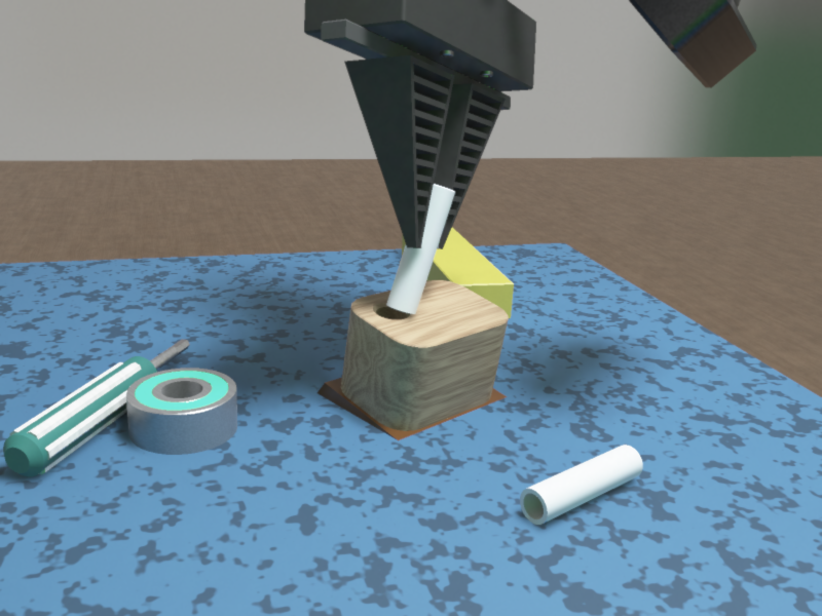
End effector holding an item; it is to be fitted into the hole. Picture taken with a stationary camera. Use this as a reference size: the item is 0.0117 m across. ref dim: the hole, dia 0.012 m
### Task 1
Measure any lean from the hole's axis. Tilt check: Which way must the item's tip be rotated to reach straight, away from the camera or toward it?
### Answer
The tip must be rotated 20° away from the camera.

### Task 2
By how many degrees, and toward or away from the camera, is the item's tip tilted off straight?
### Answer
20 degrees, toward the camera.

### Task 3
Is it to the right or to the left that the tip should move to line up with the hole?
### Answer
Left

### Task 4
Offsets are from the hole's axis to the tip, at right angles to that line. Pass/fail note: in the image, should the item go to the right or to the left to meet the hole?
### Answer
To the left

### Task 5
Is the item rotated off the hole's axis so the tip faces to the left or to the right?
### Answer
Left

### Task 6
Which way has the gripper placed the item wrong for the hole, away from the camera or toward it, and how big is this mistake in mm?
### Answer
Toward the camera, 1.8 mm.

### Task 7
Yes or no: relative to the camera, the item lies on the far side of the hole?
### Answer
No

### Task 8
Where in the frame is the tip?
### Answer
(401, 309)

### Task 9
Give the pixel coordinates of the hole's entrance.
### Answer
(391, 311)

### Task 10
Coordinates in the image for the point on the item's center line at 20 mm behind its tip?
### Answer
(417, 259)

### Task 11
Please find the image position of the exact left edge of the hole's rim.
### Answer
(376, 308)

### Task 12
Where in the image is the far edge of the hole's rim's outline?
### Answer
(392, 304)

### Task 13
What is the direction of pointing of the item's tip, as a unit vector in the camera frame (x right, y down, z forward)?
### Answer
[-0.31, 0.95, 0.10]

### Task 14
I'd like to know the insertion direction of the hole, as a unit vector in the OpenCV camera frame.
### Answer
[-0.14, 0.89, 0.44]

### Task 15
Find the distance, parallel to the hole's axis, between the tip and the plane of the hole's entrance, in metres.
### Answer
0.0023 m

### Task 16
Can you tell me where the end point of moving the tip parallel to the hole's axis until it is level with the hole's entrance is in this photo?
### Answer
(400, 314)
